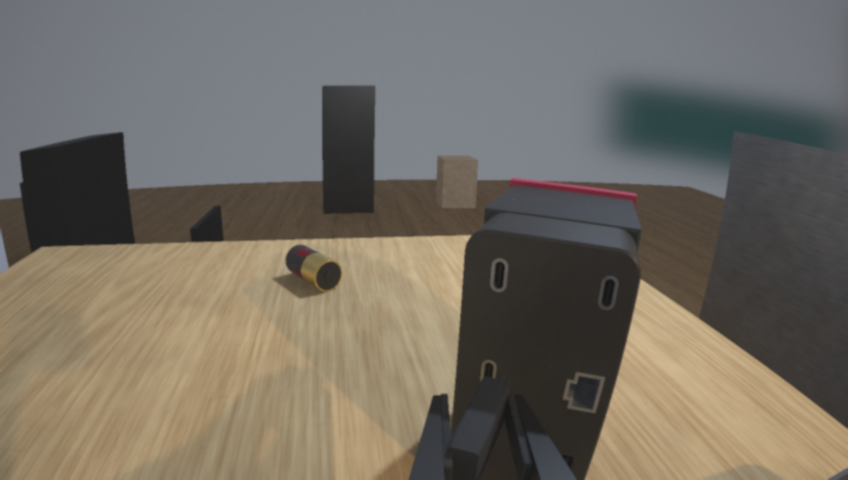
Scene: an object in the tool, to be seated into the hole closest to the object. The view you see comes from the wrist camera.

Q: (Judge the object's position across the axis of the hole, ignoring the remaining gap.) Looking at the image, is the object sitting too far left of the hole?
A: No
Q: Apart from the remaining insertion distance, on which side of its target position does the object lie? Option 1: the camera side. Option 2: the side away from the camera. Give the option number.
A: 1
